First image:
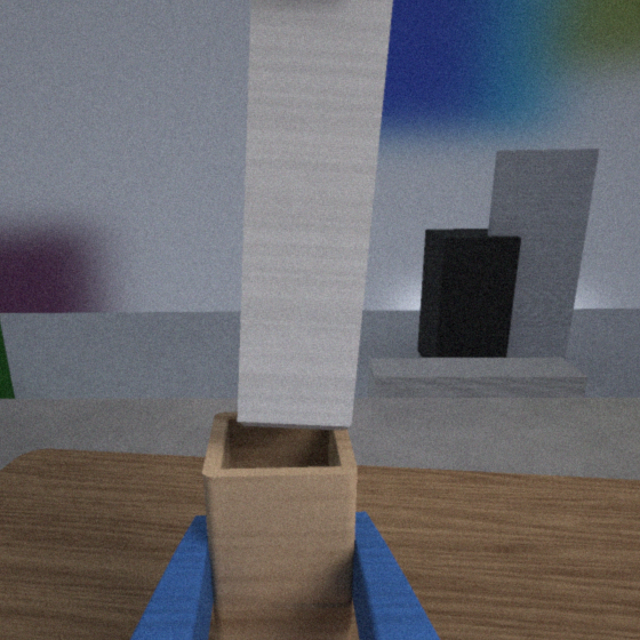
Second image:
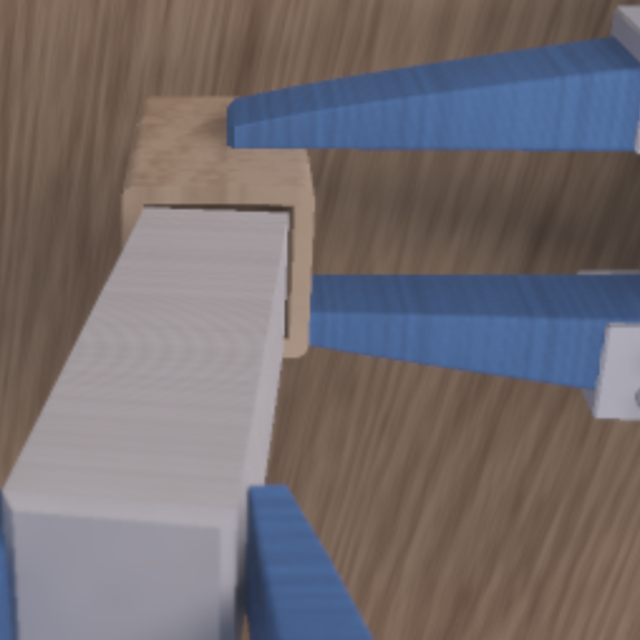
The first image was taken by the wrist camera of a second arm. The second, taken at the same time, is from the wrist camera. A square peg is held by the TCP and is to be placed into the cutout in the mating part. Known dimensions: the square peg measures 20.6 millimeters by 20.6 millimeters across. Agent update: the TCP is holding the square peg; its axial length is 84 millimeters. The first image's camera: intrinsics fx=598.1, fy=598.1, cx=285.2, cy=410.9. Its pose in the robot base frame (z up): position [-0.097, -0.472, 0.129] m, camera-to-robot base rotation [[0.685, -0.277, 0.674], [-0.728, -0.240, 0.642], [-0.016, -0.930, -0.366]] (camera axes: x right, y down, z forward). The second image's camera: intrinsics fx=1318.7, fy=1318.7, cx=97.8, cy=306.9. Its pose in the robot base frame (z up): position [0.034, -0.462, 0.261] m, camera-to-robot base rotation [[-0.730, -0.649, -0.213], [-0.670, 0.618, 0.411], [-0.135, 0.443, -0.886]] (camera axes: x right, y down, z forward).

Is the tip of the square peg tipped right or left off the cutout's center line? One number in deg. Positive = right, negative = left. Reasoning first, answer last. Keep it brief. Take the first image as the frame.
Tip at [292, 412]
50 mm back along its center line: [309, 134]
If it were straight, that would be at [289, 131]
The difference has a component of 21.5 px right
At about 6.01 px/mm, that's 21.5 / 6.01 = 3.6 mm
Its rear end leans asin(3.6 / 50) = 4° that way, so its tip points left
Final answer: -4

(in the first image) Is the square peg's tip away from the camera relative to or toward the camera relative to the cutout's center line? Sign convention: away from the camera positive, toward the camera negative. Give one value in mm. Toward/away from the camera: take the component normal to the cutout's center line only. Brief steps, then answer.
The first image: tip at [292, 412], cutout at [279, 439]
The second image: tip at [215, 274], cutout at [216, 274]
Let g be the gap along the axis, d the offset away from the first image's camera, and s the offset to the right in the first image
s ≈ 2.6 mm
In the first image it looks 5.4 mm out along the axis: 0.89 g + 0.45 d - 0.01 s = 5.4
In the second image it looks -0.2 mm across the axis (right is positive): -1.0 d = -0.2
Solving: g = 6.0 mm, d = 0.2 mm
Final answer: 0.2

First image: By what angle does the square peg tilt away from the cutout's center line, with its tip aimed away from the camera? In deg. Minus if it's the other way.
-6

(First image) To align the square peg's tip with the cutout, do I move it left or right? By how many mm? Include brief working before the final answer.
Tip at [292, 412], cutout at [279, 439]
Gap along the axis ≈ 6.0 mm
Pushed straight in, it lands at [292, 439]
Its miss has a component of 13.2 px right
Scale that way ≈ 4.98 px/mm
Offset = 13.2 / 4.98 = 2.7 mm
Final answer: Left, 2.7 mm

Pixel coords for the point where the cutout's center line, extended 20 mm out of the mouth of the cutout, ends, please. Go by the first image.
[277, 344]

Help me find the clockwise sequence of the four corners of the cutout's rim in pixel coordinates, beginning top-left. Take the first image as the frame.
[228, 418], [329, 415], [339, 465], [220, 468]

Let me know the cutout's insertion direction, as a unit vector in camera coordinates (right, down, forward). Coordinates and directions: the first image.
[0.01, 0.91, 0.41]

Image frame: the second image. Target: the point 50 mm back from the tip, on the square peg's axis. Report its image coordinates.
[168, 432]

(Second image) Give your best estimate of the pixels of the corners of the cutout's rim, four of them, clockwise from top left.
[143, 206], [292, 207], [287, 339], [145, 337]

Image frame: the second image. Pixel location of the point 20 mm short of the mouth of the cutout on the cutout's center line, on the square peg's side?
[215, 335]

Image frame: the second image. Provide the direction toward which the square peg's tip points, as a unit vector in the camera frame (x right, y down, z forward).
[0.19, -0.37, 0.91]

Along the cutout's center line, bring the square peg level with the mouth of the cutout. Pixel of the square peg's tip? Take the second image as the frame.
[215, 258]
